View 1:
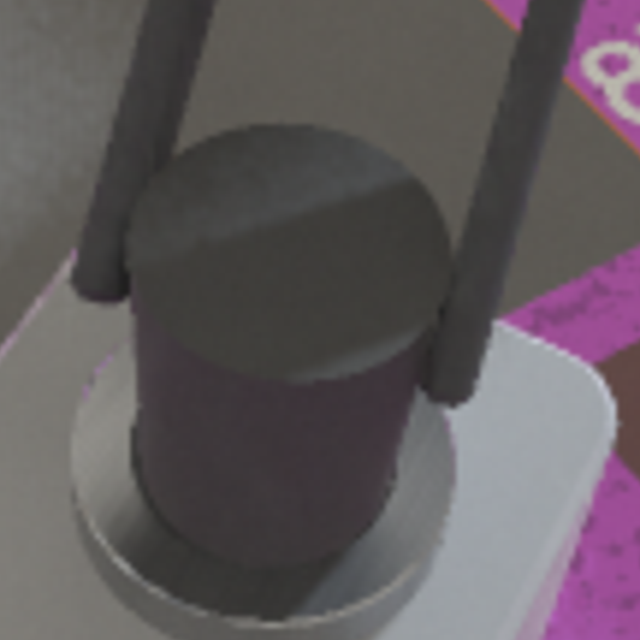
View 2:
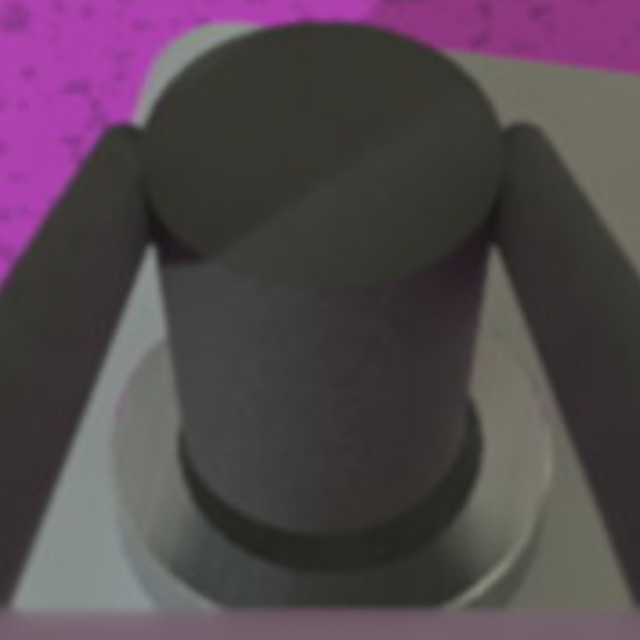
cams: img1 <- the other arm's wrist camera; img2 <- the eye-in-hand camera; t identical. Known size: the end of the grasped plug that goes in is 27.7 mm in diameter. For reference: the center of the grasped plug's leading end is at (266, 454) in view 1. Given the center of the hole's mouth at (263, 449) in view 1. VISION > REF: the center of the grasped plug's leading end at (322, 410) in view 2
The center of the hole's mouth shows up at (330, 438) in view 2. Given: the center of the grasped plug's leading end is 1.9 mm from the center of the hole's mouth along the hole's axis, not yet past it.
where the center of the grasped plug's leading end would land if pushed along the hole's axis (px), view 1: (265, 464)
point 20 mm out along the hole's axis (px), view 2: (331, 303)
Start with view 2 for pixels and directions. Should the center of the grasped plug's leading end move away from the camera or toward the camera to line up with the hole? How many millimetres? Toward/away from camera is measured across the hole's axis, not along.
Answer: 1.7 mm toward
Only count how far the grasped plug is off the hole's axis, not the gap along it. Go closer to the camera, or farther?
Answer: Closer.
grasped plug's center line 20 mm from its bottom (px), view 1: (278, 345)
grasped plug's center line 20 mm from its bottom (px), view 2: (322, 272)
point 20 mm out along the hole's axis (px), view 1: (275, 341)
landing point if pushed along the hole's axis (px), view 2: (322, 423)
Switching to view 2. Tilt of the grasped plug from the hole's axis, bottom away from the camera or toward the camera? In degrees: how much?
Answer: 0 degrees
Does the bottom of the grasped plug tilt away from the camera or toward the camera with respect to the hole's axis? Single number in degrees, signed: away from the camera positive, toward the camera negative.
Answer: 0
